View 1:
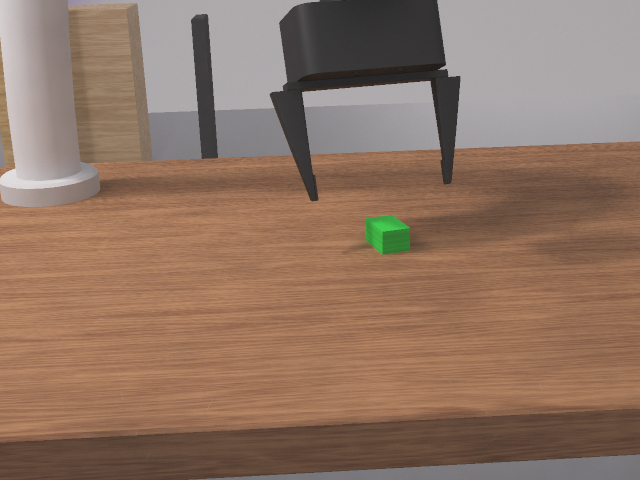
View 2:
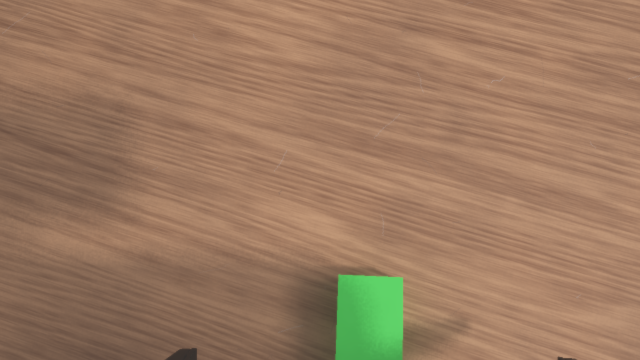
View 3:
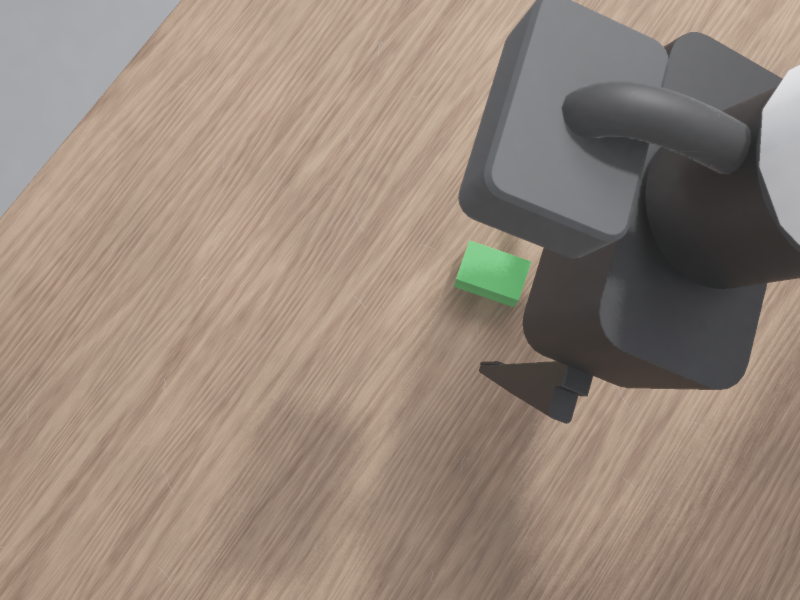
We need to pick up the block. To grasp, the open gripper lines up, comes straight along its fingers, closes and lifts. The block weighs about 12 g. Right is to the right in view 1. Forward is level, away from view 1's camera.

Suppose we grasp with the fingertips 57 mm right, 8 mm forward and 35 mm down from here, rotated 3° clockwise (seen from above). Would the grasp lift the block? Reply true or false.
false
